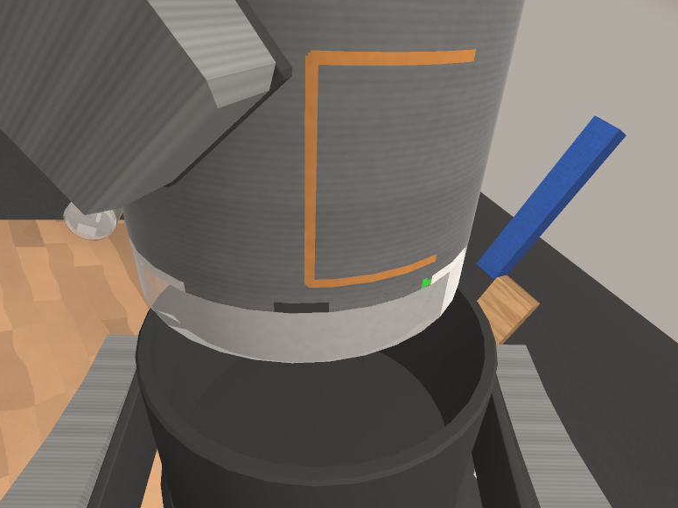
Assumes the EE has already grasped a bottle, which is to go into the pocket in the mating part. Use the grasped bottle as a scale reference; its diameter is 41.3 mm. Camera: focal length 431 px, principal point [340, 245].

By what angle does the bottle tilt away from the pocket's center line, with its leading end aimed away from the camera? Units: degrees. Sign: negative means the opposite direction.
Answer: 0
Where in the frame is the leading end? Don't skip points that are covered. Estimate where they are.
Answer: [304, 261]
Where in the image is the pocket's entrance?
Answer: [320, 314]
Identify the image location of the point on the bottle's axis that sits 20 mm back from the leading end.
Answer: [304, 115]
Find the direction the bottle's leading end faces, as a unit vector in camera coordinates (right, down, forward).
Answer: [-0.05, 0.85, 0.52]
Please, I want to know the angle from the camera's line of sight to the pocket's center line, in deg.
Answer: 50
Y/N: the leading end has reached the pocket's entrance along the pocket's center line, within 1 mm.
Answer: No
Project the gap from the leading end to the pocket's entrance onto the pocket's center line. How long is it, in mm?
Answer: 9.3 mm
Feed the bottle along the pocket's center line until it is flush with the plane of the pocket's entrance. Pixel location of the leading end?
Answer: [304, 312]
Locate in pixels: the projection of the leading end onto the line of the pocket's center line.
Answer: [322, 262]
